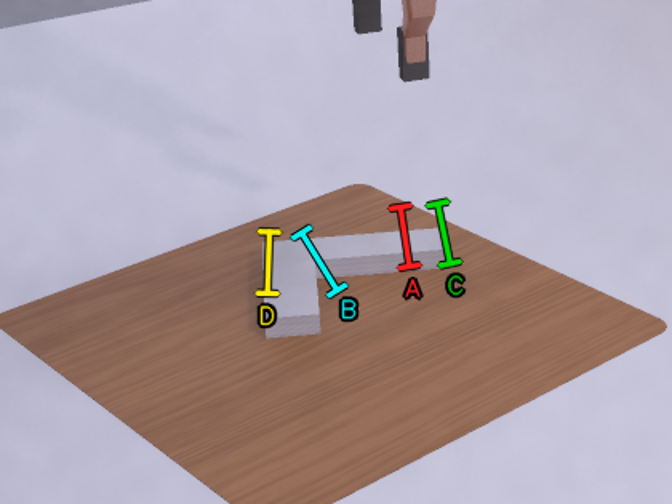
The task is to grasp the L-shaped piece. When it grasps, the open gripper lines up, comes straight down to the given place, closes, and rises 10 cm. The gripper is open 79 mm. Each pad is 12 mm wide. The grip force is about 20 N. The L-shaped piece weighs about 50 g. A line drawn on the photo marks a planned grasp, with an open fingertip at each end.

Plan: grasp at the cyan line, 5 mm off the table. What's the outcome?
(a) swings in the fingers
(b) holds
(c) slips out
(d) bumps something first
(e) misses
b
